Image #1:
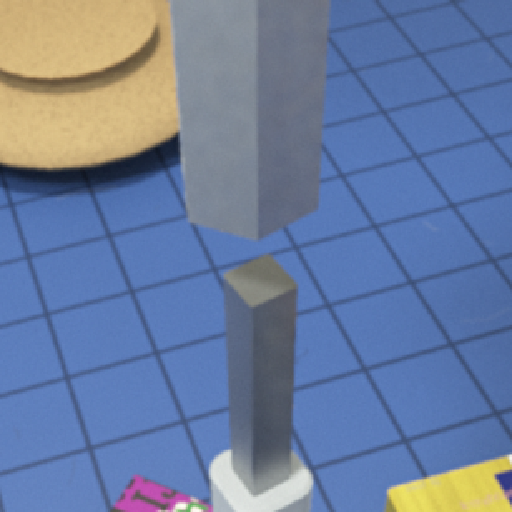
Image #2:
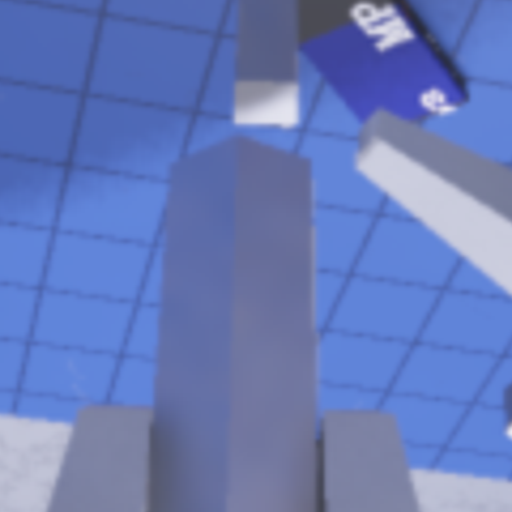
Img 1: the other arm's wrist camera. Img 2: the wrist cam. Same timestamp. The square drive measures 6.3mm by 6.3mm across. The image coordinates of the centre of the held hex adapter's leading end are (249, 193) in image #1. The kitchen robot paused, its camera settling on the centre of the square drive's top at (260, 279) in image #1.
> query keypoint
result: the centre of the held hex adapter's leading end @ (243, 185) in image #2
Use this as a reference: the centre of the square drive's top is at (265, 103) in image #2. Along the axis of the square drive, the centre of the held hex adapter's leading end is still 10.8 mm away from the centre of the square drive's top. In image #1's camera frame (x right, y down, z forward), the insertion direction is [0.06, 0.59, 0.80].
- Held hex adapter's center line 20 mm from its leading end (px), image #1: (246, 14)
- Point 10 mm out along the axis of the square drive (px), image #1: (260, 210)
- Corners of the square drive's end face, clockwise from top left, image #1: (221, 274), (268, 252), (299, 285), (251, 307)
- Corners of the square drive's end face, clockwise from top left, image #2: (234, 81), (298, 82), (295, 125), (234, 123)
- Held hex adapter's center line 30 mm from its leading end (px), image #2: (236, 465)
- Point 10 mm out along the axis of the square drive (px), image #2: (264, 179)
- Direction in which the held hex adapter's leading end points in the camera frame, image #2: [0.01, -0.72, 0.70]
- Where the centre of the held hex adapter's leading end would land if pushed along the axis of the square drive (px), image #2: (245, 103)
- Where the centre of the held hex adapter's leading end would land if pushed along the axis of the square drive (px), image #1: (250, 269)

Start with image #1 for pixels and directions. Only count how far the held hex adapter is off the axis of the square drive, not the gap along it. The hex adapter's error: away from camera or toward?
Away from the camera.

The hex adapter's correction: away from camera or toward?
Toward the camera.

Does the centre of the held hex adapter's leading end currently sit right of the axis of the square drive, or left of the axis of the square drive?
Left

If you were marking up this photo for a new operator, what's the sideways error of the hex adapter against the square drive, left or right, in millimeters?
Left, 1 mm

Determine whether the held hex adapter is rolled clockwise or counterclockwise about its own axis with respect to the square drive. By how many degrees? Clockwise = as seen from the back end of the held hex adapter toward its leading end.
Counterclockwise, 5°

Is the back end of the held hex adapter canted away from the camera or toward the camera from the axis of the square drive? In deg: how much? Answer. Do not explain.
0°
